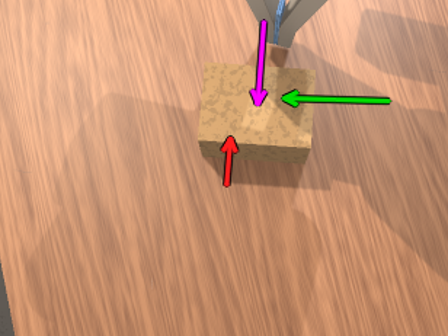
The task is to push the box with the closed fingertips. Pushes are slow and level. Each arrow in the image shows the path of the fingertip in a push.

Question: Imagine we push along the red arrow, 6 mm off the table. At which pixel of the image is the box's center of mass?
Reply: (256, 115)

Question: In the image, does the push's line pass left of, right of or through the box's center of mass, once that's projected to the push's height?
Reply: Left of it

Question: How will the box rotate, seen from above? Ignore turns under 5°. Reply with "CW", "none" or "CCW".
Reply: CW
